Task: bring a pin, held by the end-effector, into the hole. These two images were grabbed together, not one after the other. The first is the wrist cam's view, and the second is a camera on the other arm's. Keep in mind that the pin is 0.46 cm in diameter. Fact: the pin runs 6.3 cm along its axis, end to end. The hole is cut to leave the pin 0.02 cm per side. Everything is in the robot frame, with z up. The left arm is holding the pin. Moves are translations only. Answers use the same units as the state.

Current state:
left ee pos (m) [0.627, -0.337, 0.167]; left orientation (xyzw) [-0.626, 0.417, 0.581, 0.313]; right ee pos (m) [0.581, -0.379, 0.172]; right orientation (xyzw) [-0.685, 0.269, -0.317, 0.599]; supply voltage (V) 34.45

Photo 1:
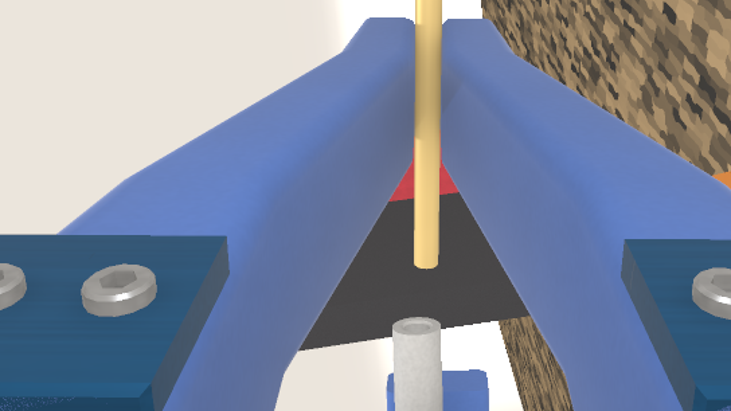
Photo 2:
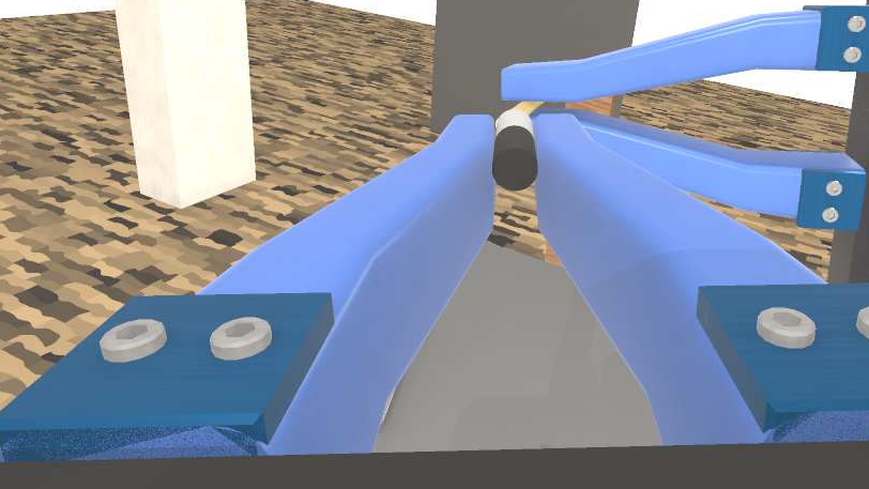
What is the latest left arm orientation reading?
[-0.626, 0.417, 0.581, 0.313]
